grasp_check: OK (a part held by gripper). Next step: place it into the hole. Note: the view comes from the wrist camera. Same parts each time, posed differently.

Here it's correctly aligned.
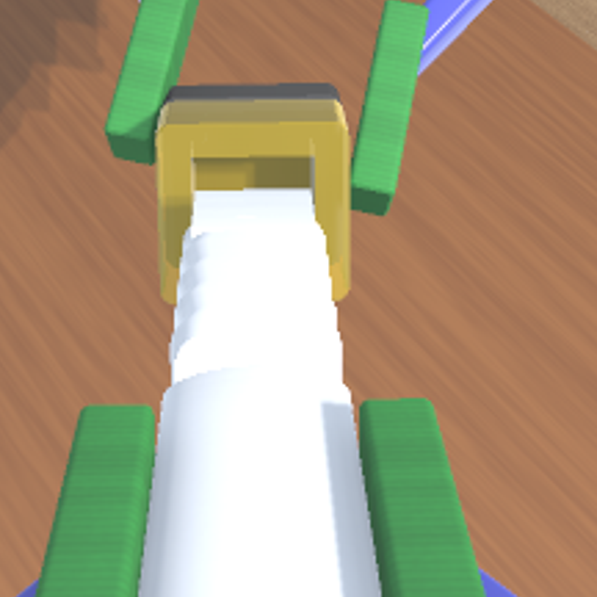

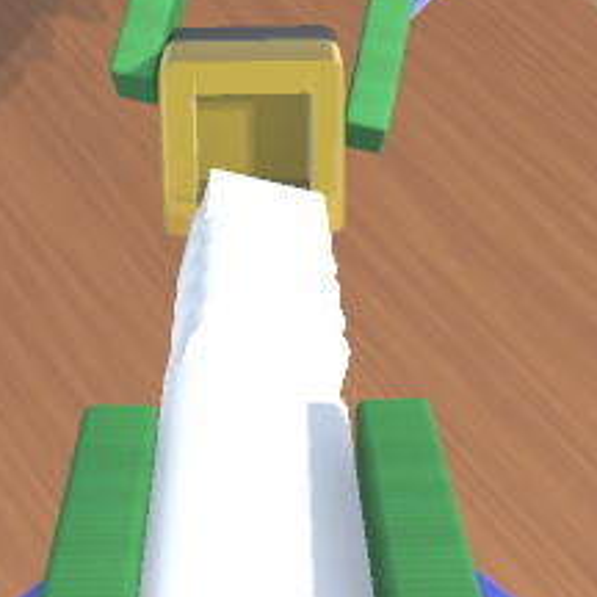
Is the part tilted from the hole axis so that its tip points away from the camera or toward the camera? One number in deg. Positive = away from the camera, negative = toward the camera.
0

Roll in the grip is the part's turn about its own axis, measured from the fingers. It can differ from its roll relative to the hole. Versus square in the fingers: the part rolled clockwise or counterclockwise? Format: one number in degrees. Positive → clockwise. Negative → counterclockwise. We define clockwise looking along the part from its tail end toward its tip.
15

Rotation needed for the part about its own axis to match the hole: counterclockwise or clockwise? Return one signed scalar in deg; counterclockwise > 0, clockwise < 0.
15

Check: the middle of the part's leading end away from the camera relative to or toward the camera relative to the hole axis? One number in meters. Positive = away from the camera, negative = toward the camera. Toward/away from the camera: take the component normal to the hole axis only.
0.005

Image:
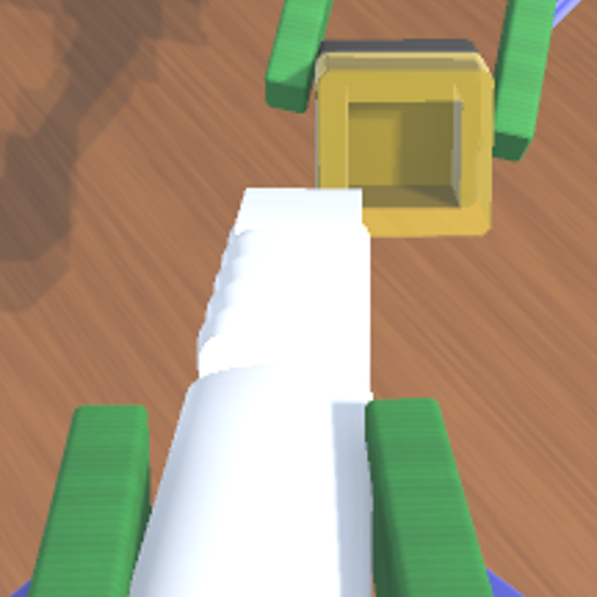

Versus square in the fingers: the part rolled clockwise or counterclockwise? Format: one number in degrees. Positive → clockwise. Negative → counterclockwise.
0

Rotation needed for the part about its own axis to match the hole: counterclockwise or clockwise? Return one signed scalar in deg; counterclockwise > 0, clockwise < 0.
0

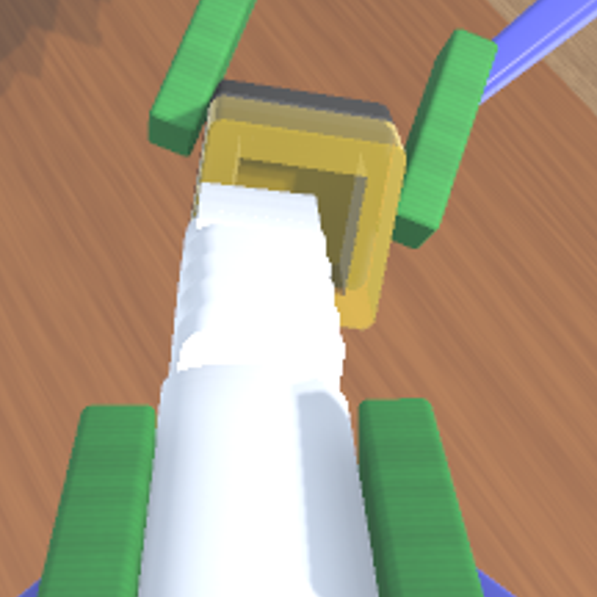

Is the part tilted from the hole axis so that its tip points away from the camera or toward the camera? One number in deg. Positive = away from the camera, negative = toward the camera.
0

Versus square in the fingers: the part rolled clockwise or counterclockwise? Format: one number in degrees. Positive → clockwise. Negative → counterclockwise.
9

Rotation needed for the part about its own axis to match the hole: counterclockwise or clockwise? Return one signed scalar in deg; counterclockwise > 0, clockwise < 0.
-2

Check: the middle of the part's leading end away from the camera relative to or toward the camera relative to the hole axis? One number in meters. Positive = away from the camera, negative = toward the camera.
0.001

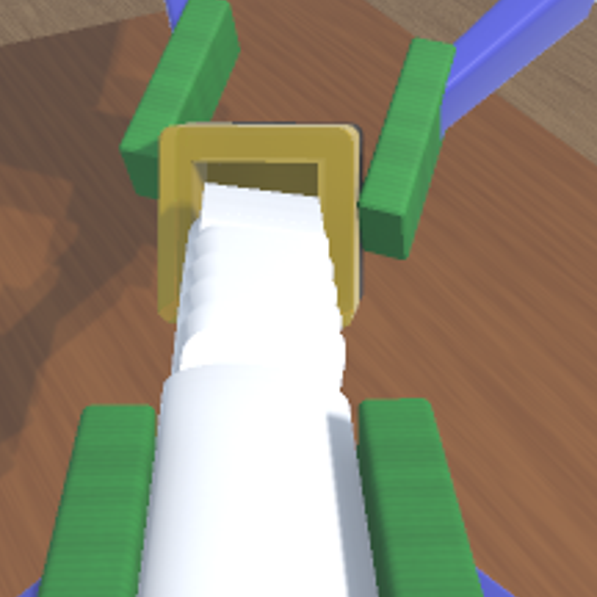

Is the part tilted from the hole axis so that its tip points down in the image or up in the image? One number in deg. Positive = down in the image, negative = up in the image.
-15

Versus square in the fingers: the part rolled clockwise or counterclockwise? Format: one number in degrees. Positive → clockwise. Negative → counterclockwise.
9

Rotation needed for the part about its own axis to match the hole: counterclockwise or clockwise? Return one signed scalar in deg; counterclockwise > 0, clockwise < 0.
9

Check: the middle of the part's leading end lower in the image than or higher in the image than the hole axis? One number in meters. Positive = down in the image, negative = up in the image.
0.002

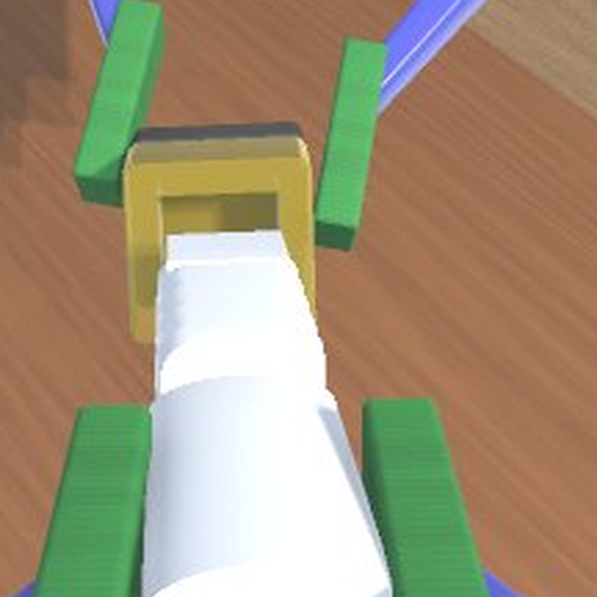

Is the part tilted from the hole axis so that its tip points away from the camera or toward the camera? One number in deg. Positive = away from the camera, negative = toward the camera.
4

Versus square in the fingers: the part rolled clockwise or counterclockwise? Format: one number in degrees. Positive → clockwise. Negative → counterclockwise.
0

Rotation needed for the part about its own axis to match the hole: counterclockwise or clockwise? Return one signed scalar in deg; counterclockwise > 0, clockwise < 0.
1

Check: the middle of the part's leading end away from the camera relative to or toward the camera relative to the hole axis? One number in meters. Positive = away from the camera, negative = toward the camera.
0.000
